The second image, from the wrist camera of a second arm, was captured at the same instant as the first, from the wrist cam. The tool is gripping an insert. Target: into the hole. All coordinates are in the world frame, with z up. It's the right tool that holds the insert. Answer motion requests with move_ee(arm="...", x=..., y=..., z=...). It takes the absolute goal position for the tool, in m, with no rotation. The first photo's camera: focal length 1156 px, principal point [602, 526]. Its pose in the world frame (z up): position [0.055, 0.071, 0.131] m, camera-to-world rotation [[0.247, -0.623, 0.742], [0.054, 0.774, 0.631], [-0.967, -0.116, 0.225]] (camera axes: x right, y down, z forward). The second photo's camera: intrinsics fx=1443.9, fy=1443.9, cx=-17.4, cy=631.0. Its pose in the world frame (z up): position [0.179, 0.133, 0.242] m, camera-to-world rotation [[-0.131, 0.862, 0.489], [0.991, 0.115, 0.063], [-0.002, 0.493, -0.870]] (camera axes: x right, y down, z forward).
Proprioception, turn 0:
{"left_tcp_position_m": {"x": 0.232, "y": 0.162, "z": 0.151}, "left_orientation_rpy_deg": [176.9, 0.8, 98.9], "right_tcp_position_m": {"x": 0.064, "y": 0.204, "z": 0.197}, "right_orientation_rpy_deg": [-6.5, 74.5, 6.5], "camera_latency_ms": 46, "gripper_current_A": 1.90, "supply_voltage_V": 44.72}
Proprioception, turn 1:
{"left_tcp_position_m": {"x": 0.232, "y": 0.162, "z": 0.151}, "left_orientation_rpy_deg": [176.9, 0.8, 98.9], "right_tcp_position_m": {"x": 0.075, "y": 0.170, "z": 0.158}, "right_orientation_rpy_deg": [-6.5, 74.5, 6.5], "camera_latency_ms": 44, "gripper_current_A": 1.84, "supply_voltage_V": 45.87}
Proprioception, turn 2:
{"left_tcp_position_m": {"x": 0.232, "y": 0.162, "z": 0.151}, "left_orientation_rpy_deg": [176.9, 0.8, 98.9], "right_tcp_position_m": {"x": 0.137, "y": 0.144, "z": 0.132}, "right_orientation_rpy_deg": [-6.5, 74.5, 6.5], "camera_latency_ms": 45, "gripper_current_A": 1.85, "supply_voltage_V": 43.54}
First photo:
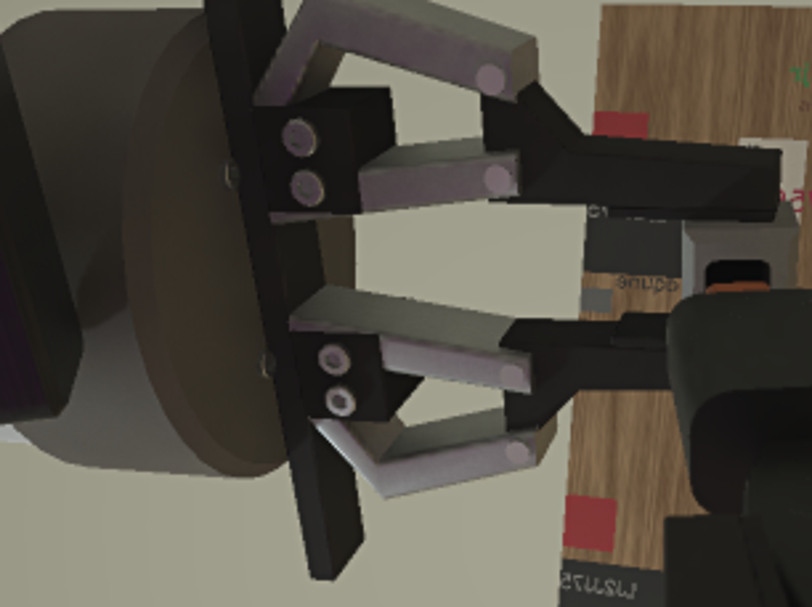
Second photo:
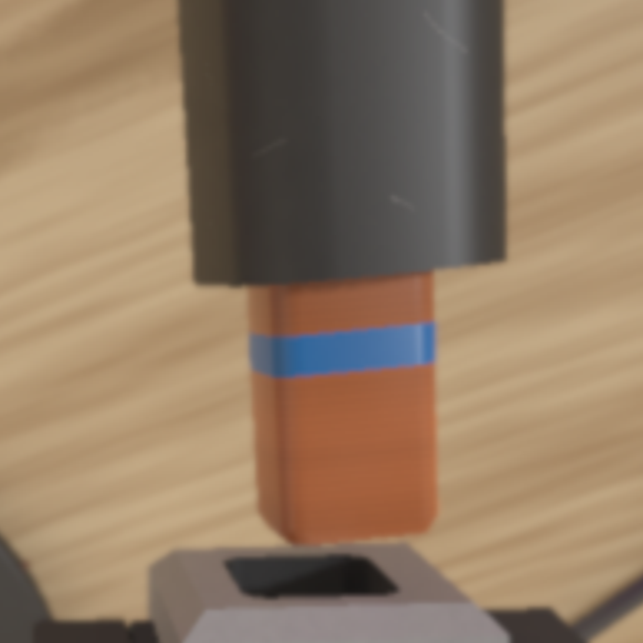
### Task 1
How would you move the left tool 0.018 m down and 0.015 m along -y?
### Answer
move_ee(arm="left", x=0.232, y=0.147, z=0.133)
